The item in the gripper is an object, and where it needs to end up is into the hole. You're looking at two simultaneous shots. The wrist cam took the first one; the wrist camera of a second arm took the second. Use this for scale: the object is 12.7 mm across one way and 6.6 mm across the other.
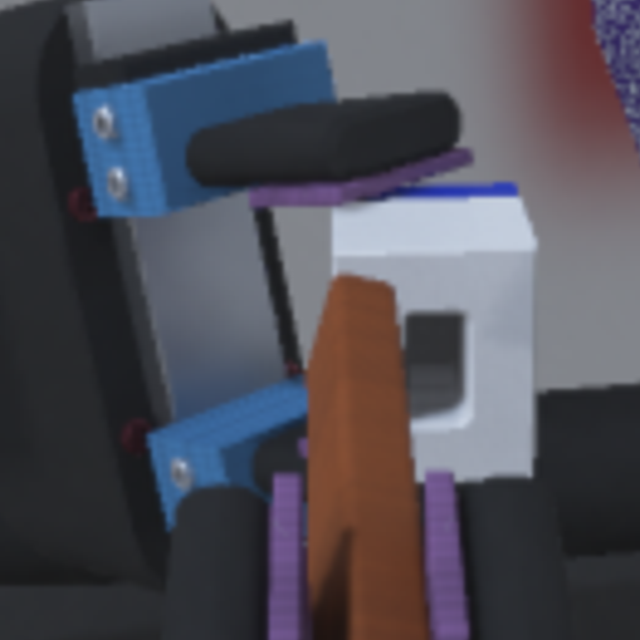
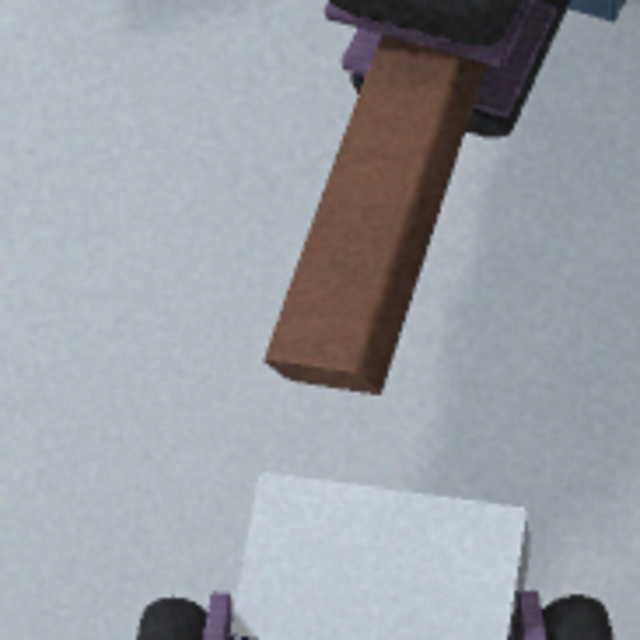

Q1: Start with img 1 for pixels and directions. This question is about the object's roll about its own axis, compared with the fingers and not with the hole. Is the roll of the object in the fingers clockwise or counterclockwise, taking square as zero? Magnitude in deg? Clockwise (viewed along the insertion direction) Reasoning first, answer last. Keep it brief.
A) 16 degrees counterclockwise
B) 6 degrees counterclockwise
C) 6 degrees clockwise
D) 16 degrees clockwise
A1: Across its tip, its midline runs from (318, 324) to (382, 338)
Square in the fingers, that would run from (317, 332) to (383, 330)
So it's rolled about 16° clockwise
Final answer: D

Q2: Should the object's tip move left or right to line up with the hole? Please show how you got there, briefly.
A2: Tip at (350, 331), hole at (436, 370)
Gap along the axis ≈ 11.5 mm
Pushed straight in, it lands at (349, 290)
Its miss has a component of 79.4 px left
Scale that way ≈ 9.17 px/mm
Offset = 79.4 / 9.17 = 8.7 mm
Final answer: right

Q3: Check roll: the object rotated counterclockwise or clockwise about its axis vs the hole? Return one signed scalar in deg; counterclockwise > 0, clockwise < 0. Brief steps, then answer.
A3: Across its tip, its midline runs from (318, 324) to (382, 338)
Matched to the hole, that would run from (317, 332) to (383, 330)
So it's rolled about 16° clockwise
Final answer: -16

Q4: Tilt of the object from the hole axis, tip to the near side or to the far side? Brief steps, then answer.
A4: Tip at (350, 331)
30 mm back along its center line: (360, 509)
If it were straight, that would be at (354, 470)
The difference has a component of 40.4 px to the far side
At about 10.49 px/mm, that's 40.4 / 10.49 = 3.9 mm
Its tail end leans asin(3.9 / 30) = 7° that way, so its tip points to the near side
Final answer: near side

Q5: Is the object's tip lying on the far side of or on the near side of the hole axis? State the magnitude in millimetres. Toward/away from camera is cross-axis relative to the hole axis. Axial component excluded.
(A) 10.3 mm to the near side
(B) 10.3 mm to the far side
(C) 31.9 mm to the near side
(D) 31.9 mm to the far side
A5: A

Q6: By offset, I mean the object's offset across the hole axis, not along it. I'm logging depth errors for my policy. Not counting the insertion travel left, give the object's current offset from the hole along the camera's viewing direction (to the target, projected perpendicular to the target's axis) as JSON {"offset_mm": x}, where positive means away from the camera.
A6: {"offset_mm": -10.3}

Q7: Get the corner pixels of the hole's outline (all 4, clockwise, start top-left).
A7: (403, 316), (468, 314), (468, 423), (405, 425)

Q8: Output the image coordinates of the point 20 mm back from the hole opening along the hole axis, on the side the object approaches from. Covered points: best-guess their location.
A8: (448, 453)

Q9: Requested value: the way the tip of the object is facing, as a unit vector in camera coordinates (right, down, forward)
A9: [-0.03, -0.51, 0.86]

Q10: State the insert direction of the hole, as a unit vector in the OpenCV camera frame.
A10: [-0.01, -0.39, 0.92]

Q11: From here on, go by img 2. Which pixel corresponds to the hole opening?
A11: (404, 510)

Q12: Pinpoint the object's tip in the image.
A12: (322, 377)

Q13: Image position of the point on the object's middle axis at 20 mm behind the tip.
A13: (376, 215)

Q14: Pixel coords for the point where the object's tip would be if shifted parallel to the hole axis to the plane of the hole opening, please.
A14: (302, 480)

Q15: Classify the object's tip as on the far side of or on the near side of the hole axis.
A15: near side

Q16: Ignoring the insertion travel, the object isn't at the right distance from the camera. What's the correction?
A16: Move it farther from the camera.
